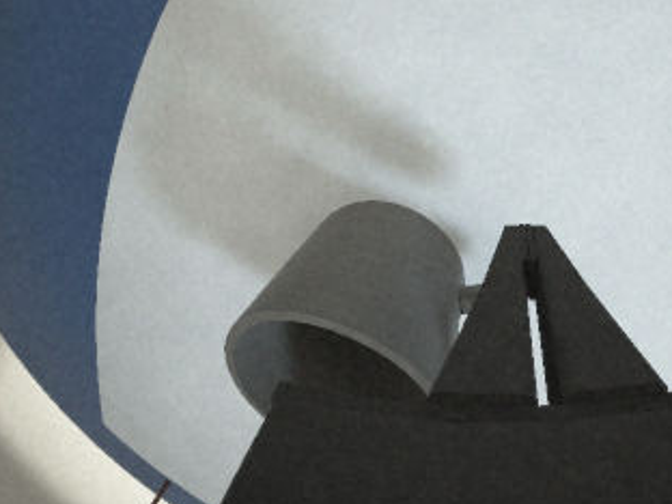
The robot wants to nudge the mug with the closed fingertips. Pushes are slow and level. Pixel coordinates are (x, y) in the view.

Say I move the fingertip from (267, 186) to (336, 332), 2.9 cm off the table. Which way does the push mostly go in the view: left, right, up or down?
down

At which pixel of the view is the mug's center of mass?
(378, 318)

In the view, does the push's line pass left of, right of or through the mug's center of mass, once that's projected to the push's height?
Left of it

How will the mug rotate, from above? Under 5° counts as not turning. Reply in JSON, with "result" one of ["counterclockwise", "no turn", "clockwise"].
{"result": "counterclockwise"}
